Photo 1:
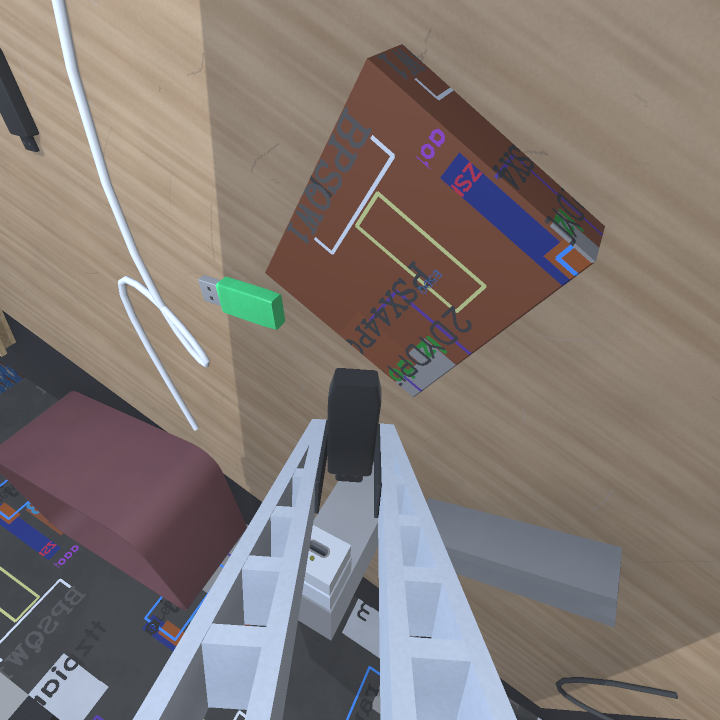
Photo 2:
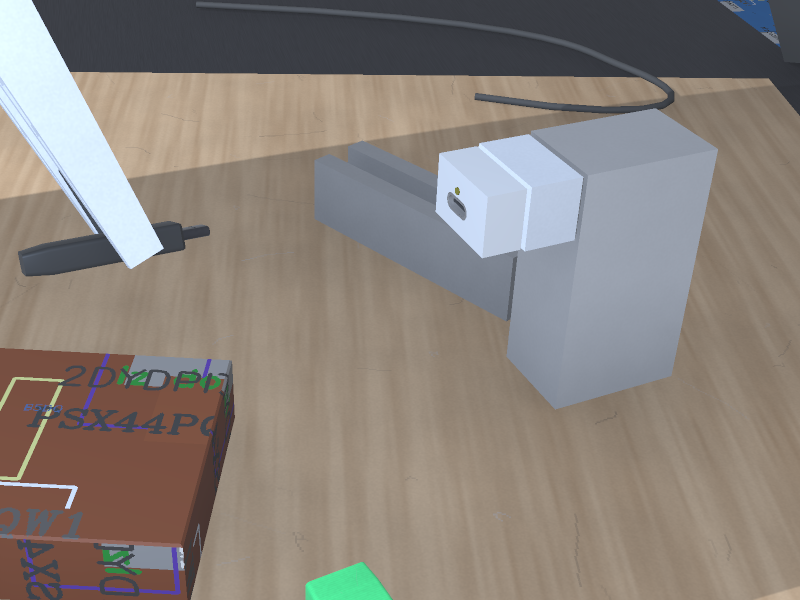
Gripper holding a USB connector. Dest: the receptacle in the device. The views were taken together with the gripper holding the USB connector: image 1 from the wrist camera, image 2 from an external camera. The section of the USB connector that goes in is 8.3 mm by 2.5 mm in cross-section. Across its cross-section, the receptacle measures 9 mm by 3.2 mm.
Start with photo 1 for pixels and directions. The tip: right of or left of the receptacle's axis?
Right
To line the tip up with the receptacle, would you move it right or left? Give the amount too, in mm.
Left, 11 mm
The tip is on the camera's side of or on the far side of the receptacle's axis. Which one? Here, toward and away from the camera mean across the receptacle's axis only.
Camera's side
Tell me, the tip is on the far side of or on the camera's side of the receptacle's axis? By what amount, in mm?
Camera's side, 6 mm
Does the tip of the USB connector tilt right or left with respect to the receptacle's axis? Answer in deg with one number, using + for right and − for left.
-1
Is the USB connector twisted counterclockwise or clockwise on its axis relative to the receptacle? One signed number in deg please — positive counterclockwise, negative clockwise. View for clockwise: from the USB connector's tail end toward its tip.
25
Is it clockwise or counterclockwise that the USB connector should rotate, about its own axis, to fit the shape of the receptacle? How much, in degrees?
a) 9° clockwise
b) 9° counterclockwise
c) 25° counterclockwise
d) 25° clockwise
d
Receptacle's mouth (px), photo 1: (317, 548)
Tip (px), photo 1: (349, 478)
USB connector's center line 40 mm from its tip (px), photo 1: (355, 389)
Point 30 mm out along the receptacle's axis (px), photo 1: (315, 513)
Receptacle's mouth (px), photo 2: (456, 206)
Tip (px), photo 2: (205, 229)
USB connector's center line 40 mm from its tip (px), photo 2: (40, 260)
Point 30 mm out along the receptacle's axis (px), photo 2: (350, 227)
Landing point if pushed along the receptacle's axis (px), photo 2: (434, 185)
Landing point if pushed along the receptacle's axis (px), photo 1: (345, 563)
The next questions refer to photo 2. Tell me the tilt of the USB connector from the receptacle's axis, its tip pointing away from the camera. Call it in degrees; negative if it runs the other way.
-1
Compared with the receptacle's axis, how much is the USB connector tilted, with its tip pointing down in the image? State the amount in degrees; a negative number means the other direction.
1
